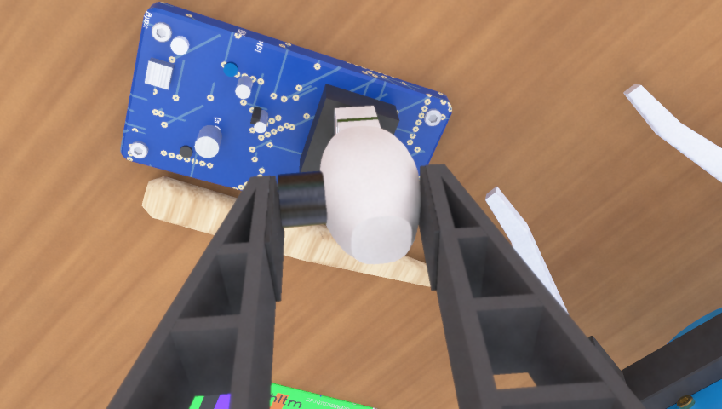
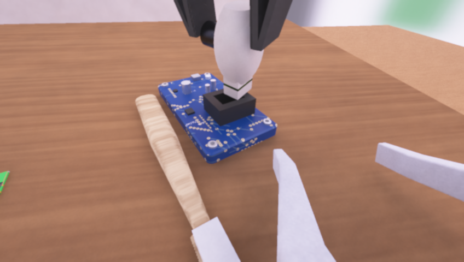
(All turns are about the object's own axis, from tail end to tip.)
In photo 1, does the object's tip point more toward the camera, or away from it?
Away
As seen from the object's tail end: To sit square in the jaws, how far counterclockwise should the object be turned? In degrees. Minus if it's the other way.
3
